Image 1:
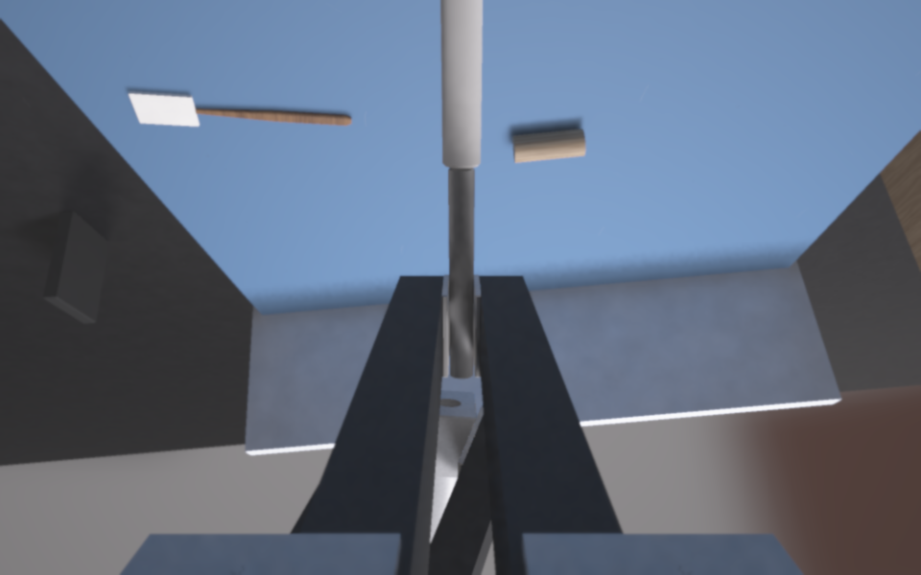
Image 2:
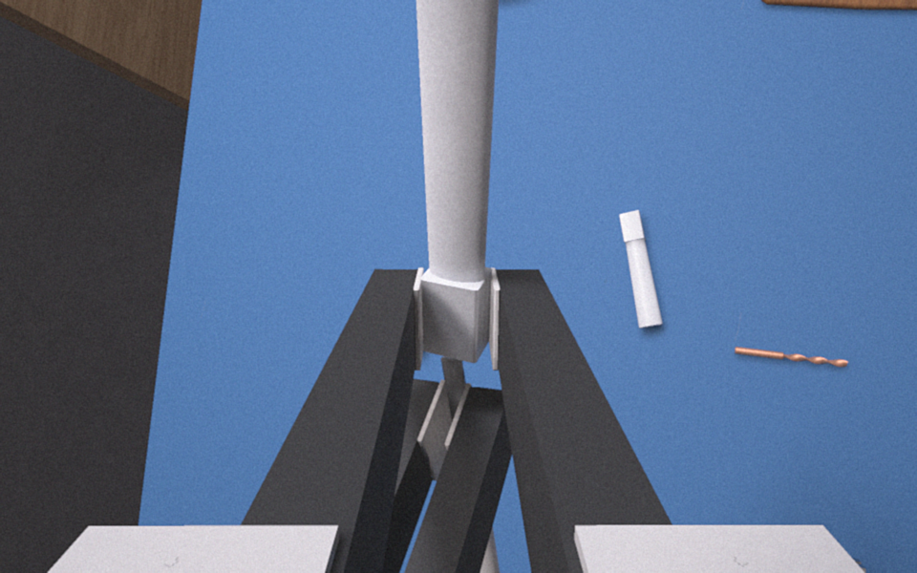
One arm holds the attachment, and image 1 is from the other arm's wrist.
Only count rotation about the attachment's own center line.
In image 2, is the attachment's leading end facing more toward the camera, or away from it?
Away
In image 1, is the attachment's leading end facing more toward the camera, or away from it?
Toward
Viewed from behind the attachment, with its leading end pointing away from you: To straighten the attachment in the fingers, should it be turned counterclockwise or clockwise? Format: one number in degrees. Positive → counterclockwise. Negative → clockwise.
21
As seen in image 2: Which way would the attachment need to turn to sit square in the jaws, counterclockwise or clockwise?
Counterclockwise
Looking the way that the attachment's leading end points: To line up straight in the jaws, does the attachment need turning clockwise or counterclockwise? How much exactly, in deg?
Counterclockwise, 21 degrees
